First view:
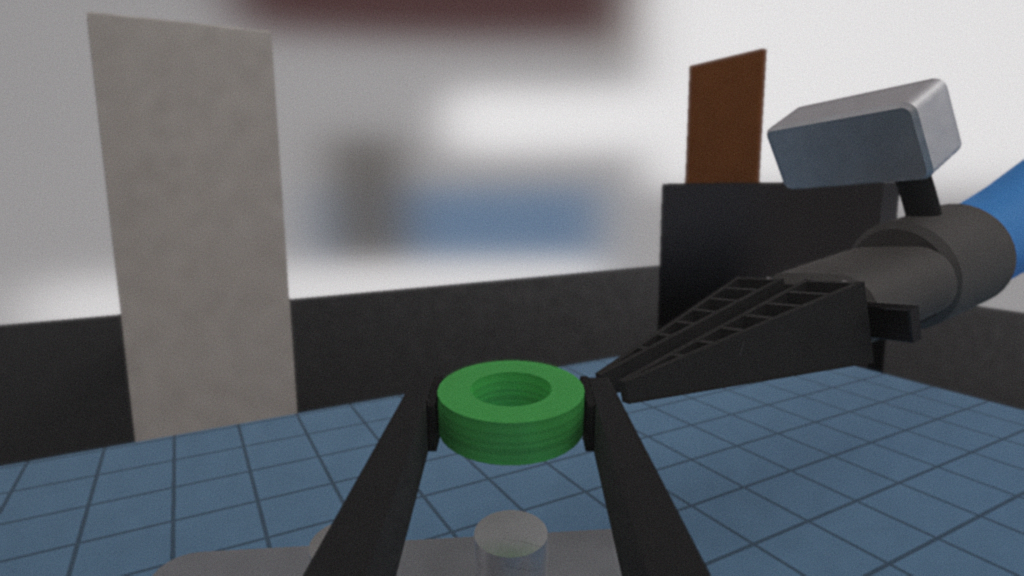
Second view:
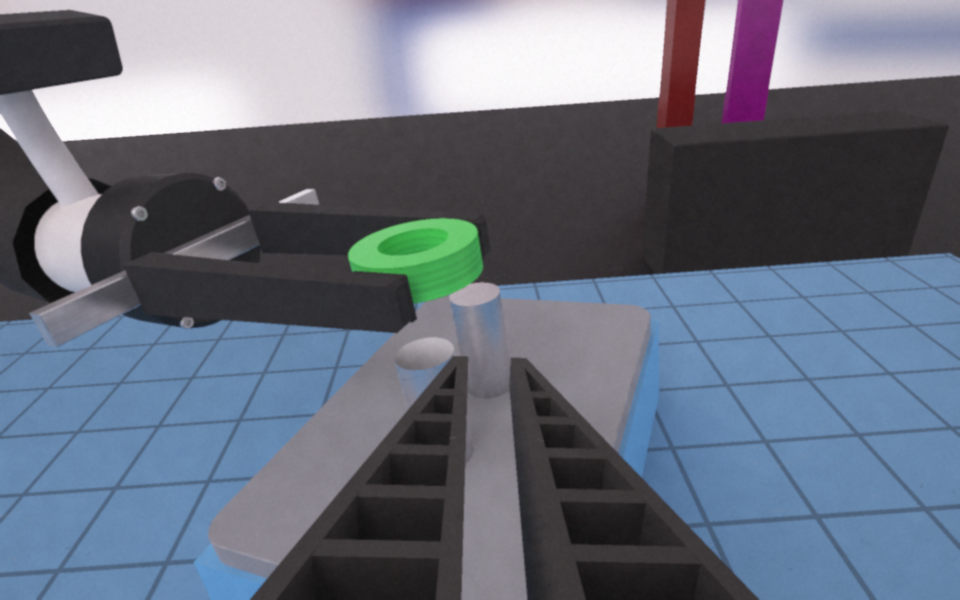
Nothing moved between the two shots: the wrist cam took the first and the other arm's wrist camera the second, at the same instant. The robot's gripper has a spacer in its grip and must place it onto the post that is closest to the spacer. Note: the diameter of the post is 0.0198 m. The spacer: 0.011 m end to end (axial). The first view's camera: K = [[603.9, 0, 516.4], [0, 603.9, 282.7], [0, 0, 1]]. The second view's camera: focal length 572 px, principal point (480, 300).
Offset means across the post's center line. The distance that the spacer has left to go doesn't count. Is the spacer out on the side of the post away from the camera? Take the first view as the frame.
Yes
